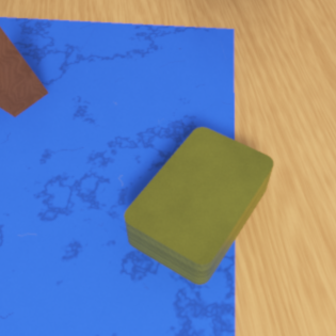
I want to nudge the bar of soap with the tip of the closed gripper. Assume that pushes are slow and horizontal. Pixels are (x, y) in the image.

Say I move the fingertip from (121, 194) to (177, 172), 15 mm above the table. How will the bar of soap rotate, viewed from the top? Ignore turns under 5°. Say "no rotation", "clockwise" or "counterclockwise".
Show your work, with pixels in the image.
In the image, it goes mostly right.
The center of mass is at (201, 200).
The push's line passes above the center of mass.
Pushing right, above the center of mass, turns it clockwise.
Answer: clockwise
